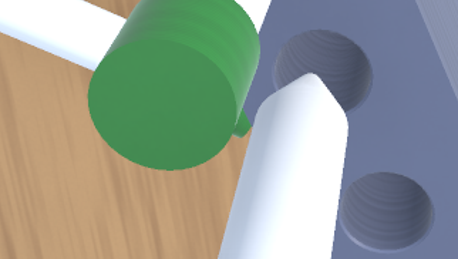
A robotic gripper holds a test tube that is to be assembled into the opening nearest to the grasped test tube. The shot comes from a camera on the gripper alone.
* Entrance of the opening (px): (322, 75)
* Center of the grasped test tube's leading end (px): (310, 82)
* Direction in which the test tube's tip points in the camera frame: [0.01, -0.40, 0.92]
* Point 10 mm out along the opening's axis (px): (313, 106)
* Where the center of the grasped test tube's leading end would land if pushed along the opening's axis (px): (312, 73)
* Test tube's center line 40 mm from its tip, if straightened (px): (267, 234)
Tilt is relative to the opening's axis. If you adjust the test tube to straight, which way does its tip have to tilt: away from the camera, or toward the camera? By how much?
Away from the camera, 1.5 degrees
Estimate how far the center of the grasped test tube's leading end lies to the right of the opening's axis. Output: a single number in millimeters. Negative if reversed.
-2
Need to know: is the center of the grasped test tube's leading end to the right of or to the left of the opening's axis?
Left
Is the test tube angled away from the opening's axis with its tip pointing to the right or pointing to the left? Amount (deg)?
Left, 2.3°
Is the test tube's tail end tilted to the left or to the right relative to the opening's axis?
Right
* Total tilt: 2.8°
